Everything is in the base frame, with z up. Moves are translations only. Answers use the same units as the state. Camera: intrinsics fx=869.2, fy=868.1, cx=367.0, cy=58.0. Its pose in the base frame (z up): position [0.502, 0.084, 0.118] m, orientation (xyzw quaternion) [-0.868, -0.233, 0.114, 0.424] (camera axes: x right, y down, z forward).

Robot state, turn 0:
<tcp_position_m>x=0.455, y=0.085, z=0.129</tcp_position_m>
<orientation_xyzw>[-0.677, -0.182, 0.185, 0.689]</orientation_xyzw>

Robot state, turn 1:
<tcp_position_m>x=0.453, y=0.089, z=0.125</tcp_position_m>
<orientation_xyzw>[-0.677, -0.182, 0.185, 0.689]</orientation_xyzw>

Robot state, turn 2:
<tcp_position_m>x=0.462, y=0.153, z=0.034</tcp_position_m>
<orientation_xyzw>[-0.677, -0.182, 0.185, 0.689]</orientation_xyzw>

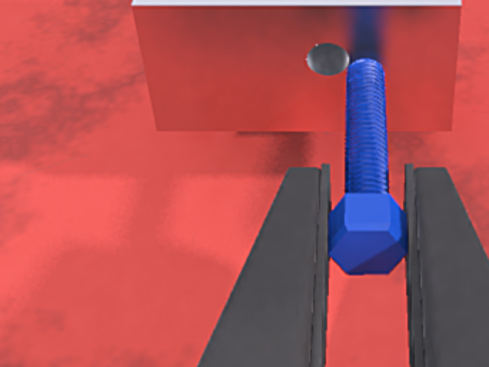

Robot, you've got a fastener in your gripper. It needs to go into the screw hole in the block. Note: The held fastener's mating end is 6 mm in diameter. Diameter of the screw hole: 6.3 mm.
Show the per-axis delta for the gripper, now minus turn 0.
x=0.007, y=0.068, z=-0.095

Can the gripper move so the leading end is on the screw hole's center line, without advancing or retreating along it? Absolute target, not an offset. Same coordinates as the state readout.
x=0.457, y=0.150, z=0.037

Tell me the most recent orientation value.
[-0.677, -0.182, 0.185, 0.689]
